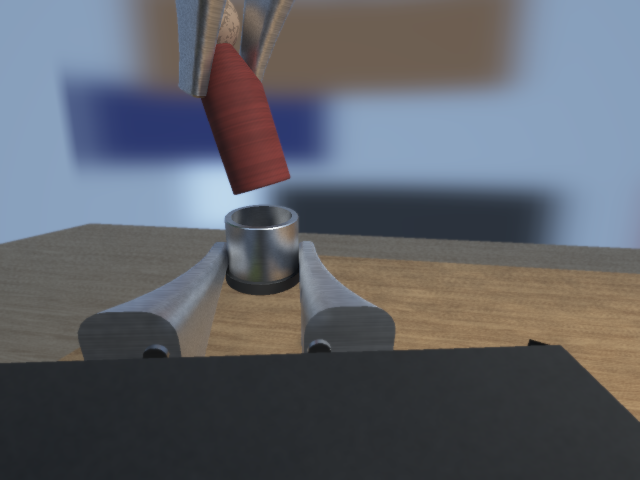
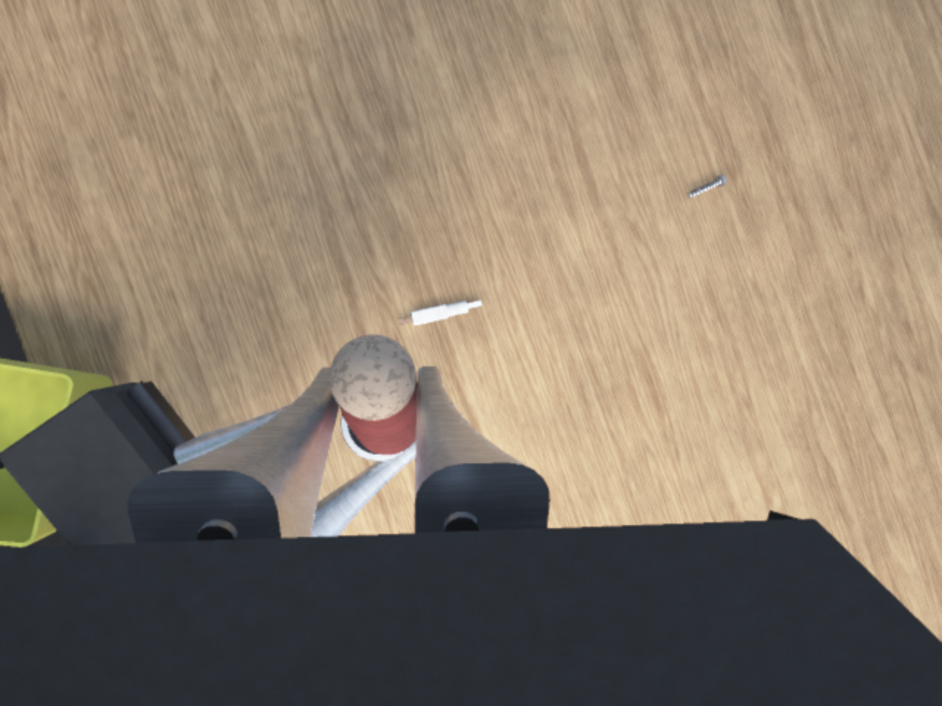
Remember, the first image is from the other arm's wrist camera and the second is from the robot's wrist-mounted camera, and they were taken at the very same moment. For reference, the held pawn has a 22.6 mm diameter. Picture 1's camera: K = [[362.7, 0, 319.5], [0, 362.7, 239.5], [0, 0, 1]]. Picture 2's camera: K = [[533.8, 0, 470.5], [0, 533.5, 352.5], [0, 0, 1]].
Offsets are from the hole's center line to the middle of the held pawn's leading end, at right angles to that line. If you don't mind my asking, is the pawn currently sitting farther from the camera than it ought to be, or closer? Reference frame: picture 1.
farther
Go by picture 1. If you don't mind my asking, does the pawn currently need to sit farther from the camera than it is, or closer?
closer
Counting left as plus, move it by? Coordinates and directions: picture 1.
0.7 mm
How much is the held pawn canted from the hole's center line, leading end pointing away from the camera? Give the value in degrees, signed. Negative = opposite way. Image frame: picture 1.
-14
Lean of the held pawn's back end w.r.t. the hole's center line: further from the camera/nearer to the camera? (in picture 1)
further
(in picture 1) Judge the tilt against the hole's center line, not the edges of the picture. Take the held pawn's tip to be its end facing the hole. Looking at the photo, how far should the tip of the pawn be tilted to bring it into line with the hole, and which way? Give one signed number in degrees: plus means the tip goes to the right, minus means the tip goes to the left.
-16°
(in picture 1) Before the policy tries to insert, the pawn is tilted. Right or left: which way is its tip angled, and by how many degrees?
Right, 16 degrees
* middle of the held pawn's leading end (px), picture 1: (262, 186)
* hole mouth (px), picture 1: (261, 215)
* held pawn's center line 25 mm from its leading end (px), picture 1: (241, 120)
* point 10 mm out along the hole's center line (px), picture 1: (260, 190)
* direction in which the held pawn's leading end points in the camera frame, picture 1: [0.28, 0.94, 0.20]
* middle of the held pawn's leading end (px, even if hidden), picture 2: (388, 422)
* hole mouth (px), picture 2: (379, 423)
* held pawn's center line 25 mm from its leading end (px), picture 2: (383, 406)
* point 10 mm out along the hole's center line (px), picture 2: (377, 428)
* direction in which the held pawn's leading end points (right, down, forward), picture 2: [-0.09, 0.30, 0.95]
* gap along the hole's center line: 10.0 mm
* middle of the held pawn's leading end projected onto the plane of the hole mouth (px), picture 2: (390, 417)
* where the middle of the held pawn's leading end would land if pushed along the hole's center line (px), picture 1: (263, 211)
